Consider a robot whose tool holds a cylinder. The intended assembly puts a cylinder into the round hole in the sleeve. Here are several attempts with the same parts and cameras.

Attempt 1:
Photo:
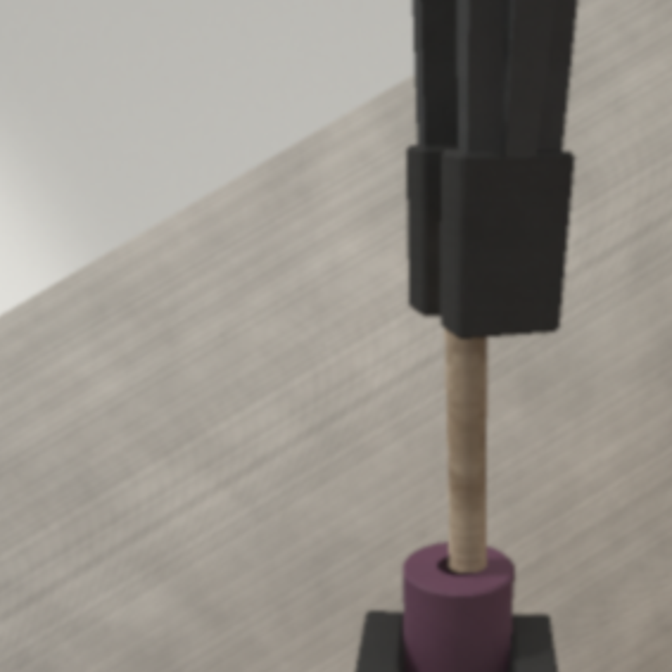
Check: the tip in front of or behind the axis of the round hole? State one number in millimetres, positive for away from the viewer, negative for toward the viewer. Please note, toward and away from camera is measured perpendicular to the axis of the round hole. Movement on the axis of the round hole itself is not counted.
-0.8
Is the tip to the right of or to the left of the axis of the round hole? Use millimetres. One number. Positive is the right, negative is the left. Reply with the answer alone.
1.4

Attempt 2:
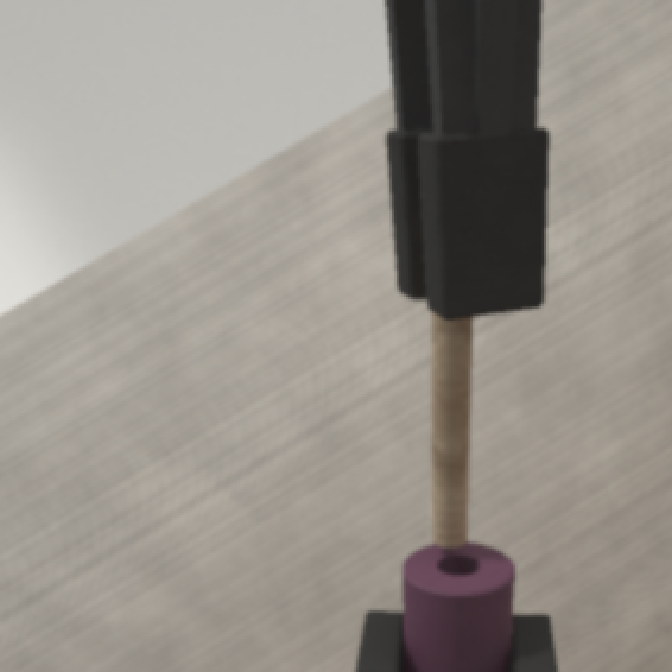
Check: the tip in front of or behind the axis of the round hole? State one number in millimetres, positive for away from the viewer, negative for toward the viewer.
4.3
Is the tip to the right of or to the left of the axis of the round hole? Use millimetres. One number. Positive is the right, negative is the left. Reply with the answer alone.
-1.4

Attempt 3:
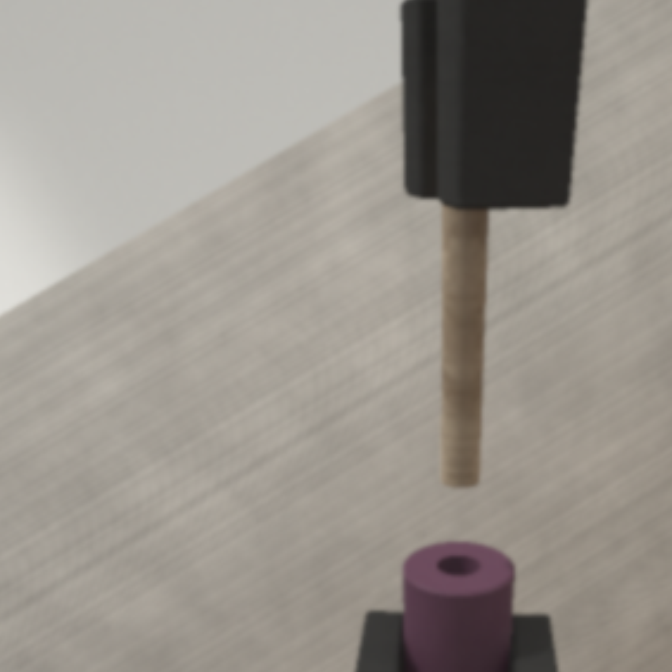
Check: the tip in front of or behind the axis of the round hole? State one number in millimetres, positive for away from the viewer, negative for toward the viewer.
0.0
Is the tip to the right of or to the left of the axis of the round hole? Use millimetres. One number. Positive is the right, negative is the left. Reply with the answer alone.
0.0

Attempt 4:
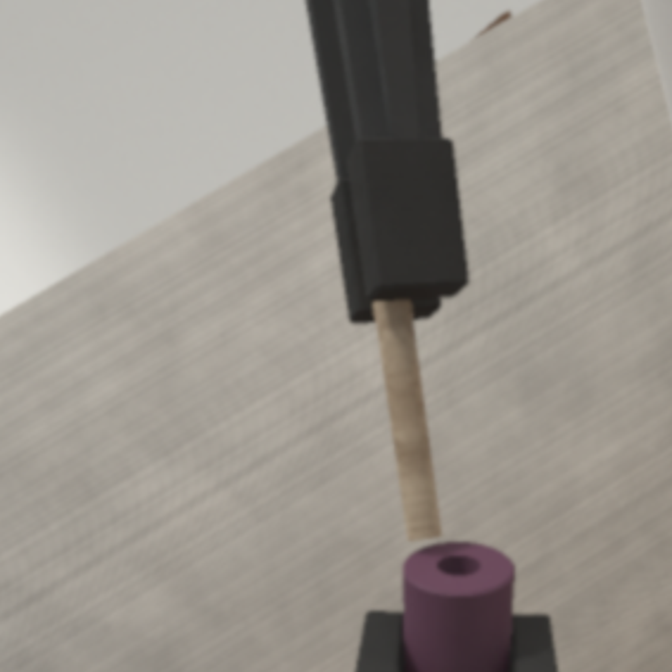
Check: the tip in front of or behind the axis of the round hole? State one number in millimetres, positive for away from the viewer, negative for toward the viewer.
5.4
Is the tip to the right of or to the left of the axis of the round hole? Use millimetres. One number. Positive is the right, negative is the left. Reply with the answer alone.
-5.1

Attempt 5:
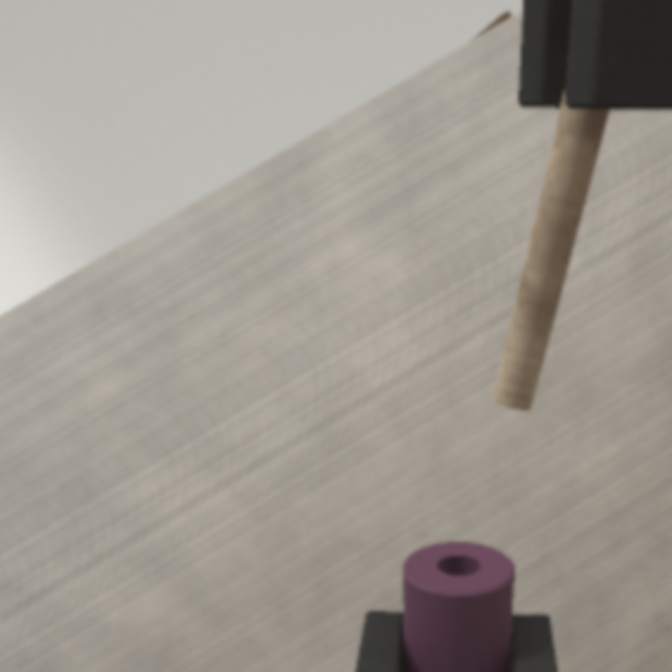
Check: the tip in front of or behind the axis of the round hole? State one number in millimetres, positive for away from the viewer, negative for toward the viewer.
3.1
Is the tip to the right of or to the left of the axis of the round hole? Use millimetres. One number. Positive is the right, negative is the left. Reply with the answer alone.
6.5

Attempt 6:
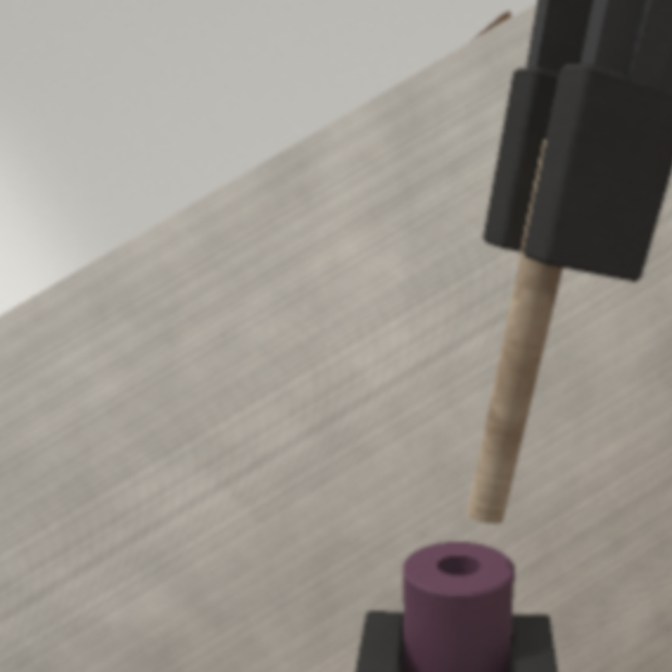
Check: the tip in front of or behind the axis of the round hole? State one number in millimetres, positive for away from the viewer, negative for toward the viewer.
0.3
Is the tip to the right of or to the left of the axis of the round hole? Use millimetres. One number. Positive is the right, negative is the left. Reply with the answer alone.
3.6

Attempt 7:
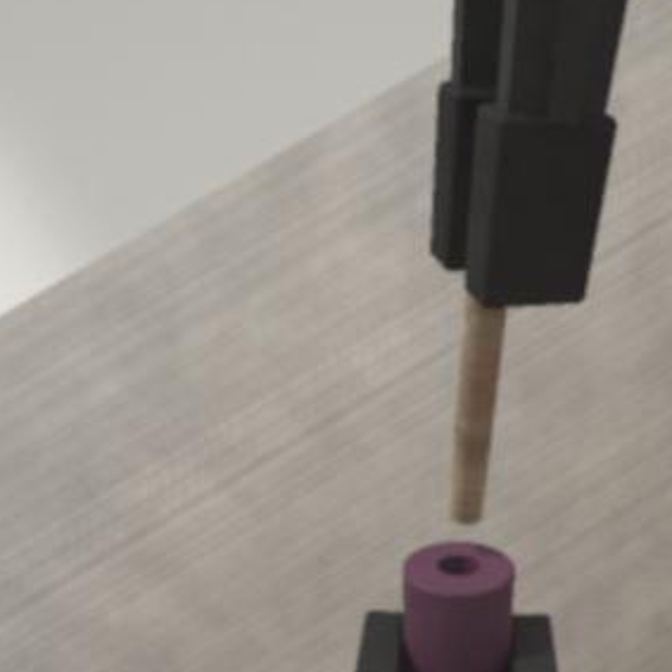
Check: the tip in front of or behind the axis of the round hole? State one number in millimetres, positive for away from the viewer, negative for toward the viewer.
5.7
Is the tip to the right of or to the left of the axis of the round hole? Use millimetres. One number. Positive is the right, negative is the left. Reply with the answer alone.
0.7

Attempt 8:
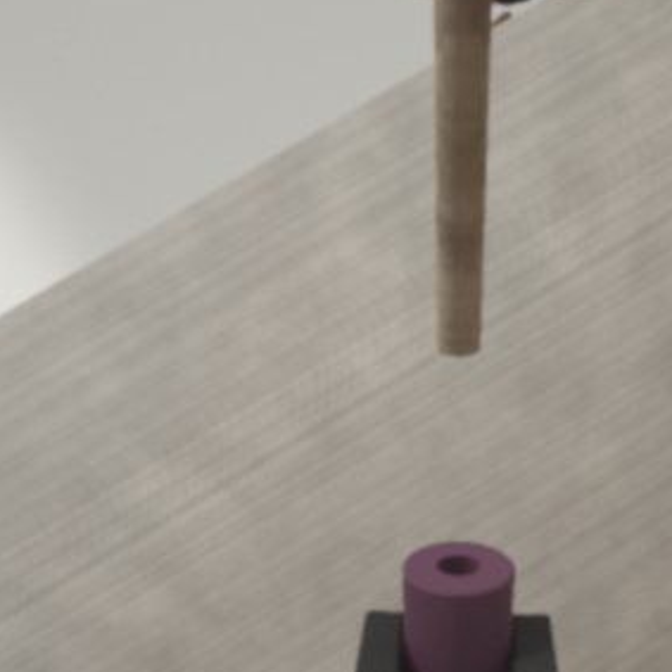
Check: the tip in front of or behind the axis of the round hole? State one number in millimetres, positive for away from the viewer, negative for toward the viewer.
-2.7
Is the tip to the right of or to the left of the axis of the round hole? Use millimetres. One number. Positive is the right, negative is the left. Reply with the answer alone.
-0.5
